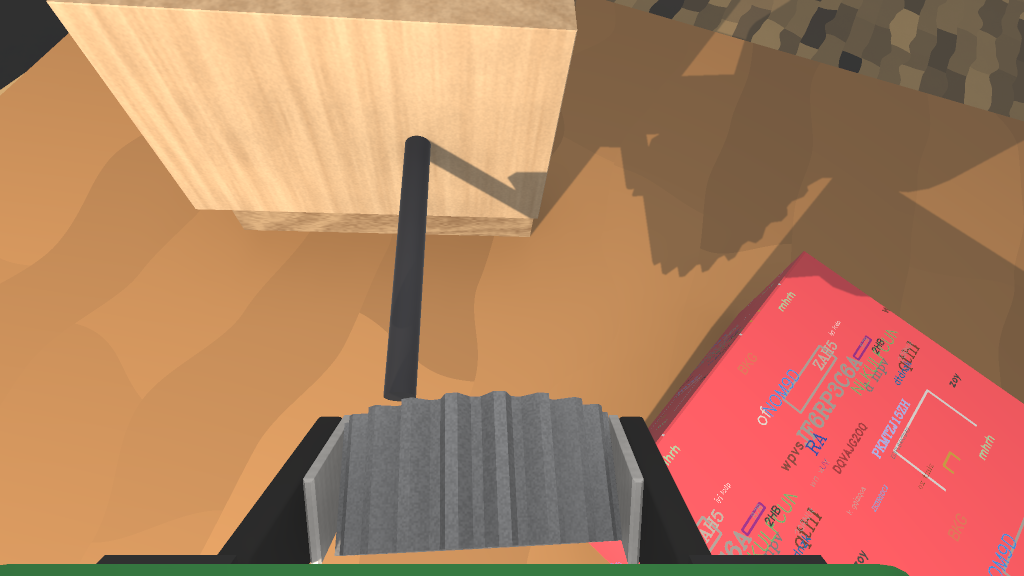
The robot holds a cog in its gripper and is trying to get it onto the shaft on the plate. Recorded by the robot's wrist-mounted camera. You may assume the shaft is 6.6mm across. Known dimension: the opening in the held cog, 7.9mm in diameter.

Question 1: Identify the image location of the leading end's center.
(478, 424)
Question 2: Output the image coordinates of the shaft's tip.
(399, 396)
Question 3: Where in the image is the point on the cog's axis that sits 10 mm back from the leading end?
(479, 485)
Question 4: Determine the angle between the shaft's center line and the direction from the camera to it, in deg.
74
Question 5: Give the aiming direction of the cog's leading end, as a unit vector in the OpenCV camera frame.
[-0.05, -0.91, 0.42]
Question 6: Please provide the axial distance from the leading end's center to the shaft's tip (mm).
9.5
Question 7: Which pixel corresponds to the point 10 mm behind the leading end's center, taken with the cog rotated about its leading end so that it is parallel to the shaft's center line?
(477, 485)
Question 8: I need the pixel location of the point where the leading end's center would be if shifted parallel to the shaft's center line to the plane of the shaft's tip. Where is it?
(478, 371)
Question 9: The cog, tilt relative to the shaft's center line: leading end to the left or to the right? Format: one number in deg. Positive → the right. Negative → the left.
-2
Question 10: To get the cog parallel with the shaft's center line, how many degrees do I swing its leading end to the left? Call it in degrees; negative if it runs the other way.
-2
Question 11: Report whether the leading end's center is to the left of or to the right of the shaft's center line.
right
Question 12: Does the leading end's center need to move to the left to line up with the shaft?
yes
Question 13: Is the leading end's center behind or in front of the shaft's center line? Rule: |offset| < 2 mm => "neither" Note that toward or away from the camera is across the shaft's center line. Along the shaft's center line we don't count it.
in front
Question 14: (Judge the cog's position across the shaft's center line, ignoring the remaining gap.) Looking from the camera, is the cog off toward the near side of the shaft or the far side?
Near side
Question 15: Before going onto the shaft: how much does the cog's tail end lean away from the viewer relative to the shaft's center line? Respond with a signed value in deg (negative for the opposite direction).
2
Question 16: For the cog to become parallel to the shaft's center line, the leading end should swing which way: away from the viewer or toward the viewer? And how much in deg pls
2 degrees away
